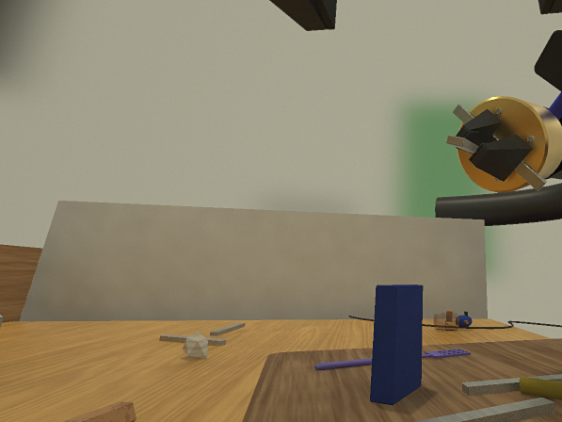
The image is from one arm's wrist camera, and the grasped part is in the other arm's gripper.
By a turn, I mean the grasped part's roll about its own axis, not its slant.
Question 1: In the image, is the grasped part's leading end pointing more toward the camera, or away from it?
Toward
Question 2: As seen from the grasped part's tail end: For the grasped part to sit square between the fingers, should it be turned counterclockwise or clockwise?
Counterclockwise
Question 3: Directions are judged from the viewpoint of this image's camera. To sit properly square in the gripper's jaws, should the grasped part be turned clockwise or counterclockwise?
Clockwise
